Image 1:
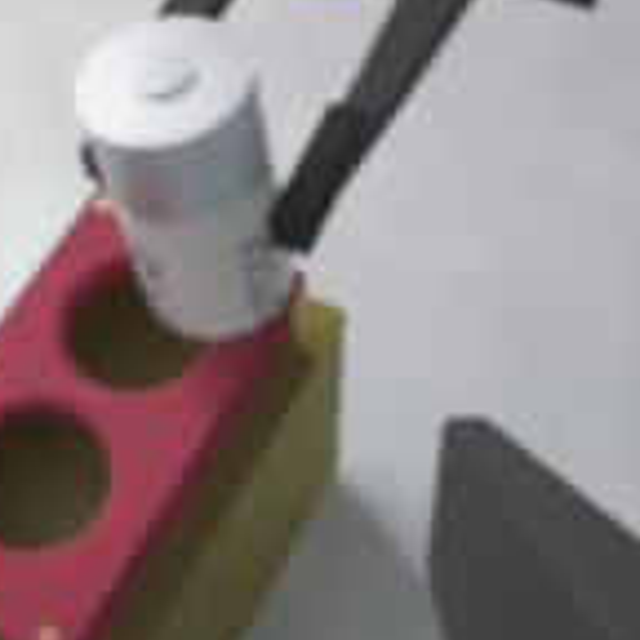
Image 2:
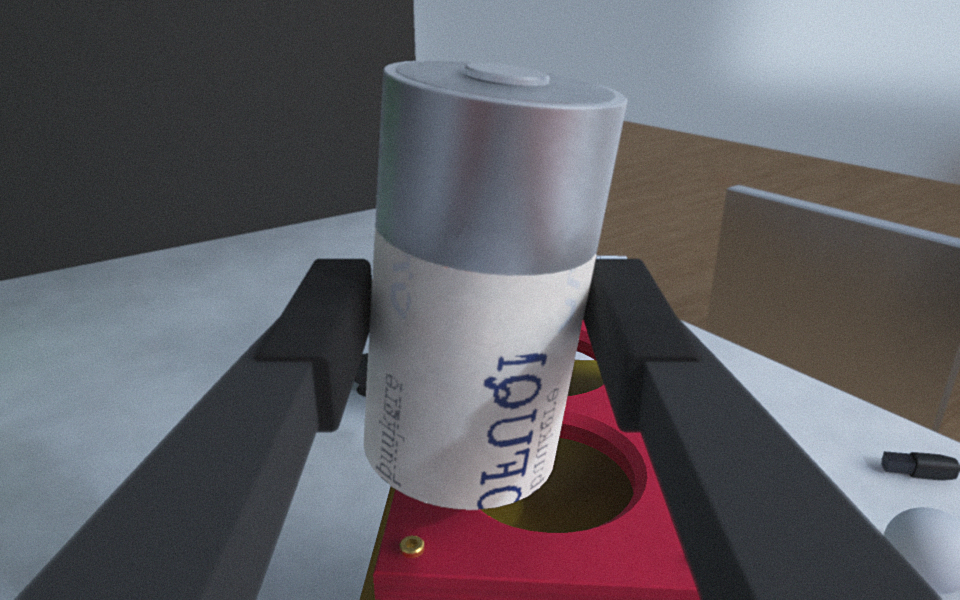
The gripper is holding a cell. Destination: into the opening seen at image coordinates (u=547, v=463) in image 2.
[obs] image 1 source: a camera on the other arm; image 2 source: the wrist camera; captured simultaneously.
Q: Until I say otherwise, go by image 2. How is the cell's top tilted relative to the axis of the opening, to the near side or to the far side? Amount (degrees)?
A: Near side, 1 degree
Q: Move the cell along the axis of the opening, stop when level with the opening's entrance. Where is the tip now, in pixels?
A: x=460, y=504
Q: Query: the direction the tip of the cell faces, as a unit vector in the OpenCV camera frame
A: [-0.11, 0.89, 0.43]
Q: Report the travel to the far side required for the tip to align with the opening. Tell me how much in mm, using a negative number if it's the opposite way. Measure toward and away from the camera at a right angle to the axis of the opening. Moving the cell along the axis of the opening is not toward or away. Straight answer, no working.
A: +12.9
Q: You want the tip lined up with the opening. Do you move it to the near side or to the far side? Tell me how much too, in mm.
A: Far side, 12.9 mm
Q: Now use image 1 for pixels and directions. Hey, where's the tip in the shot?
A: x=220, y=275
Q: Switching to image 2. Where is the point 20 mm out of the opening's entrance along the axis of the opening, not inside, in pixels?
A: x=551, y=375
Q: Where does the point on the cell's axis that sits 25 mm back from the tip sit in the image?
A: x=475, y=315
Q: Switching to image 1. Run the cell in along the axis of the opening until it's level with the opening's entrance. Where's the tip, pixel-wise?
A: x=224, y=306
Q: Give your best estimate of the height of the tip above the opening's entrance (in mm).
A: 13.4 mm
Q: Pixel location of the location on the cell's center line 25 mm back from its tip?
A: x=199, y=204
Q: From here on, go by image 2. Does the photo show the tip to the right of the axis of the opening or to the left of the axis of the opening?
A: Left
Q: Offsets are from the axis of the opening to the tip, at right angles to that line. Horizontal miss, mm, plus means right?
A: -16.2 mm
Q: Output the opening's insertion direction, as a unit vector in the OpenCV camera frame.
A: [0.00, 0.91, 0.41]
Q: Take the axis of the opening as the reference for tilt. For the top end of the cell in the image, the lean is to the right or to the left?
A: right
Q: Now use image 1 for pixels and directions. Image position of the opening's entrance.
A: x=136, y=322
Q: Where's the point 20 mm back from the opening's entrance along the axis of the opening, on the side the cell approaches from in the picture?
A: x=123, y=277
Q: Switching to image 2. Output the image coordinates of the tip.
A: x=459, y=443
